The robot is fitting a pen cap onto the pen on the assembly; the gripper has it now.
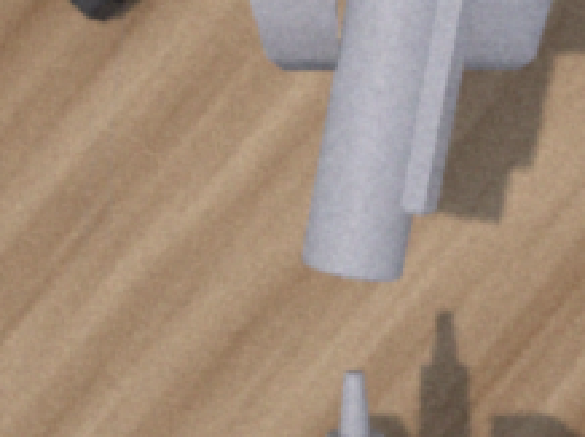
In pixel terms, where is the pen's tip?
(354, 371)
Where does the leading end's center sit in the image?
(351, 269)
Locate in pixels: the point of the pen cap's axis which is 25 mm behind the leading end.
(394, 28)
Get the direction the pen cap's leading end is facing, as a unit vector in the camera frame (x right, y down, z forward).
[-0.18, 0.98, 0.10]
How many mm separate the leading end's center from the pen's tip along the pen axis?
12.1 mm
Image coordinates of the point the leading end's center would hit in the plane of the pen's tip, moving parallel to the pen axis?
(351, 385)
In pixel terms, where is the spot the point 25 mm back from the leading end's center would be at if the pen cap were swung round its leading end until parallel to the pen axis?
(350, 24)
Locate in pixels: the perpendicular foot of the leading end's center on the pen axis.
(354, 259)
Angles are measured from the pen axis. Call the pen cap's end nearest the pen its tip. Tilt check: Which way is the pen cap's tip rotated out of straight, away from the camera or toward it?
The tip is rotated 3° away from the camera.
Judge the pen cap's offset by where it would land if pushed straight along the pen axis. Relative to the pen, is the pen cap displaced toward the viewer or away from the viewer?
Toward the viewer
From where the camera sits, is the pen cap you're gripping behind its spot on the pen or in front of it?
In front
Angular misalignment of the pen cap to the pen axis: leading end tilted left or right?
Left
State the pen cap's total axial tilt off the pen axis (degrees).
11°
